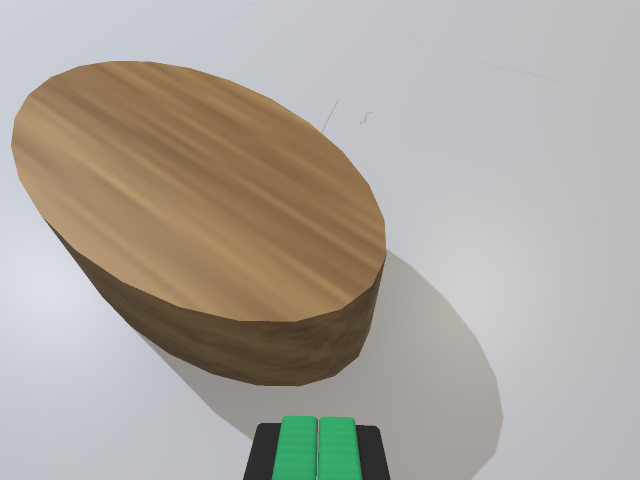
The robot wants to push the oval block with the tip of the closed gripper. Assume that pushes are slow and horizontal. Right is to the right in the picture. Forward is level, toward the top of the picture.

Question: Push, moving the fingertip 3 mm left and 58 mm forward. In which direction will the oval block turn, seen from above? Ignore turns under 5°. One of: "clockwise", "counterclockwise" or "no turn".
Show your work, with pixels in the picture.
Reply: The push goes from (317, 459) to (307, 229).
In the picture, it goes mostly up.
The center of mass is at (200, 213). Projected to the push's height, it's at (190, 181).
The push's line passes right of the center of mass.
Pushing up, right of the center of mass, turns it counterclockwise.
Answer: counterclockwise
